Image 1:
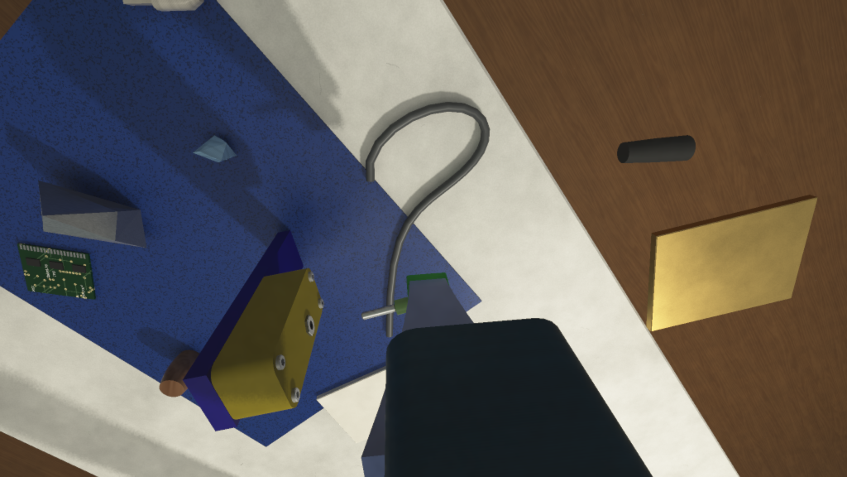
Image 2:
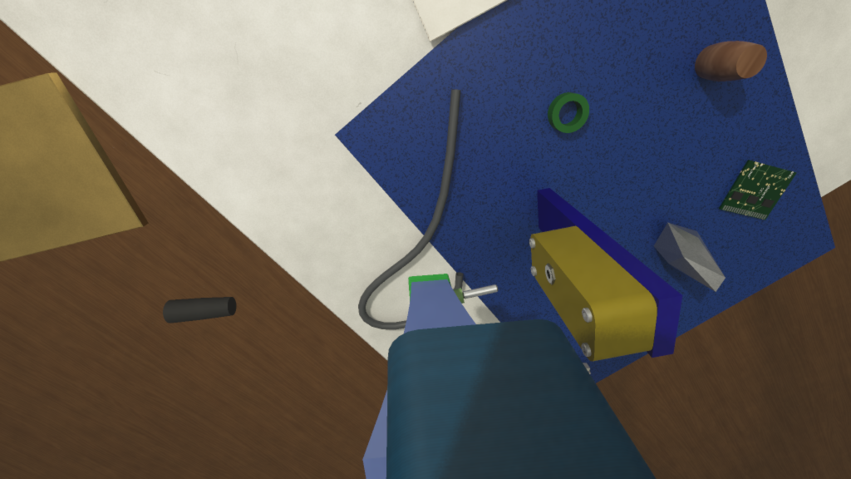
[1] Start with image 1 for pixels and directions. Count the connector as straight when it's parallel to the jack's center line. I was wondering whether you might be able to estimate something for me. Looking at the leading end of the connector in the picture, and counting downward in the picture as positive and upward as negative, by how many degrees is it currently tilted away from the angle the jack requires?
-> +3.2°

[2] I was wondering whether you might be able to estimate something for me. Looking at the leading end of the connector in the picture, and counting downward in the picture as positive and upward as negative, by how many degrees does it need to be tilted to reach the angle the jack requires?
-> -3.2°

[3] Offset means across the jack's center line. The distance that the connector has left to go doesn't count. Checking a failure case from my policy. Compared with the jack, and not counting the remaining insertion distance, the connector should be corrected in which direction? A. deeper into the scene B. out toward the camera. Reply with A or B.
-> A
